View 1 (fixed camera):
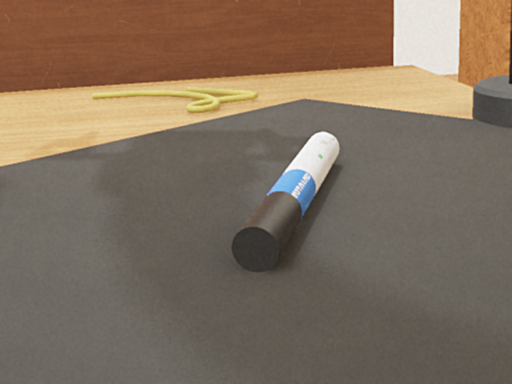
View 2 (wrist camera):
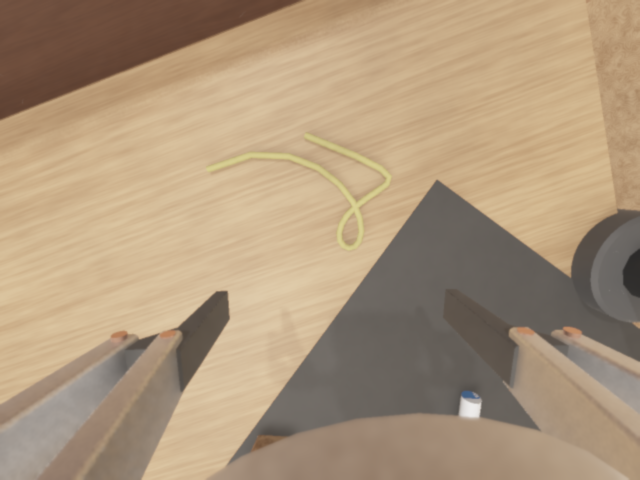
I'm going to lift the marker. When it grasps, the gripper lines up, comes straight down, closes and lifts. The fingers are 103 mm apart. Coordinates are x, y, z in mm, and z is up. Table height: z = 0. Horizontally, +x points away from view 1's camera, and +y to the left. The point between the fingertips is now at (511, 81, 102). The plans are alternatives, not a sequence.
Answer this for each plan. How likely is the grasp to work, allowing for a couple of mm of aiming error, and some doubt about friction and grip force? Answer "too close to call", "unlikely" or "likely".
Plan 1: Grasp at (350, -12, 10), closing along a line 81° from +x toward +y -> too close to call
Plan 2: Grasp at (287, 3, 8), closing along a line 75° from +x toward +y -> likely
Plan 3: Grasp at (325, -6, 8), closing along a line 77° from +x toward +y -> likely
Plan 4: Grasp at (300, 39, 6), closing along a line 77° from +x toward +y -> likely
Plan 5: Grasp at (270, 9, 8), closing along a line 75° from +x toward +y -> likely
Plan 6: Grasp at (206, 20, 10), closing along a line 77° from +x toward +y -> unlikely
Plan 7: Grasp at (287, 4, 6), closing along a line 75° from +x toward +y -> likely
